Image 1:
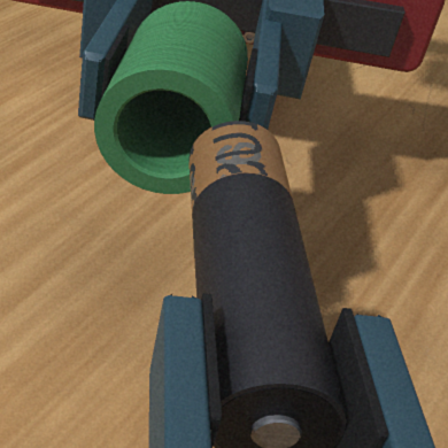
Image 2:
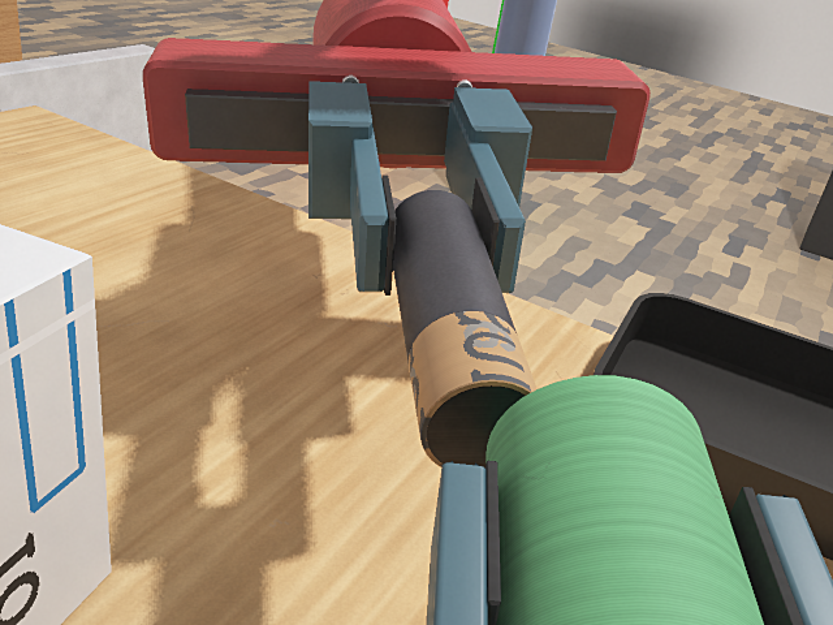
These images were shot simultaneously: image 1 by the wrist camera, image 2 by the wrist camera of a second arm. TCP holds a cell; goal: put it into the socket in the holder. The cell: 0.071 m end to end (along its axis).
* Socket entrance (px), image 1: [163, 135]
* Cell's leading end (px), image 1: [234, 158]
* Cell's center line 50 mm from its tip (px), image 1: [259, 325]
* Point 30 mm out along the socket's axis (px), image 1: [139, 208]
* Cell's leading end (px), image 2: [484, 431]
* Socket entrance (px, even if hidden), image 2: [592, 457]
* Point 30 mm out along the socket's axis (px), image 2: [574, 343]
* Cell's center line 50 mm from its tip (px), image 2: [443, 273]
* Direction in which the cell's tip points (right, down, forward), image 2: [0.11, 0.55, -0.83]
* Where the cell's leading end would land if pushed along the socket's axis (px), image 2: [484, 447]
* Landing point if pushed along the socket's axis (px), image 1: [235, 150]
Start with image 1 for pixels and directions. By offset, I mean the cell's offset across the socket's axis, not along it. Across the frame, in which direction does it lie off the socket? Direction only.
right
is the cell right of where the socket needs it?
yes
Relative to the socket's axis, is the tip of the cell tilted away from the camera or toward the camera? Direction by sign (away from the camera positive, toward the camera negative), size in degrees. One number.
-1.4
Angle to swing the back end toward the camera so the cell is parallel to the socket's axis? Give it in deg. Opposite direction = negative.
1.4
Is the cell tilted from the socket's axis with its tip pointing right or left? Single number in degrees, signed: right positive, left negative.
-9.9
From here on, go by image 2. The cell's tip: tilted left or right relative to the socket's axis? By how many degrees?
Right, 9.9°
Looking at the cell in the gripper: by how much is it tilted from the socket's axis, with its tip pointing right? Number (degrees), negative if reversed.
9.9
